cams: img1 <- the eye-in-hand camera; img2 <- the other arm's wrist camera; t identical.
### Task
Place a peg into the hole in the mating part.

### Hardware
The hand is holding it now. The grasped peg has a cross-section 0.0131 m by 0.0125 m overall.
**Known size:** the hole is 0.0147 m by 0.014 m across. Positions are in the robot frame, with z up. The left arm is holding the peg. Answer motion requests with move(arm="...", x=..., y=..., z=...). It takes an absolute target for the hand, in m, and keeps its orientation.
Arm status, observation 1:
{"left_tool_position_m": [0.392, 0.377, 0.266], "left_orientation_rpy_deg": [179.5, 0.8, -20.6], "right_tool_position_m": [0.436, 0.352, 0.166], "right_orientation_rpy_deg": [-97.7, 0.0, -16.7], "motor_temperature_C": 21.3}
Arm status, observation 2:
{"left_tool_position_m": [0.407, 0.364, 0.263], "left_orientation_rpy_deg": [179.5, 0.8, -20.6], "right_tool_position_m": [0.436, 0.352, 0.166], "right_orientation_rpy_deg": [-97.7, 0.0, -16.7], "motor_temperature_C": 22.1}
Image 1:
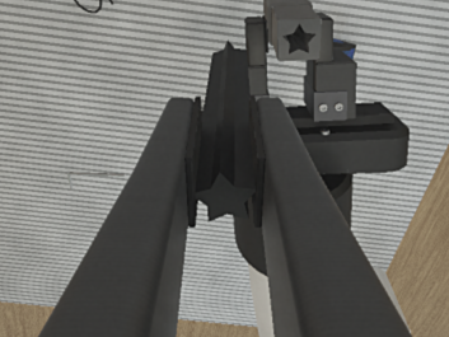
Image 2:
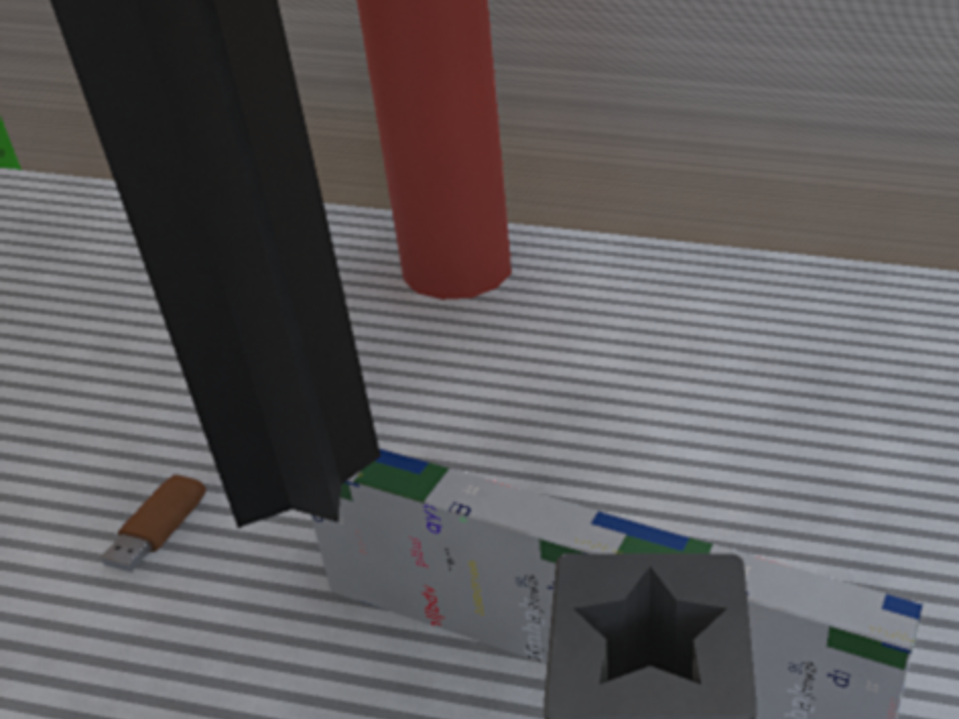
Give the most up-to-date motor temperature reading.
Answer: 22.1 C
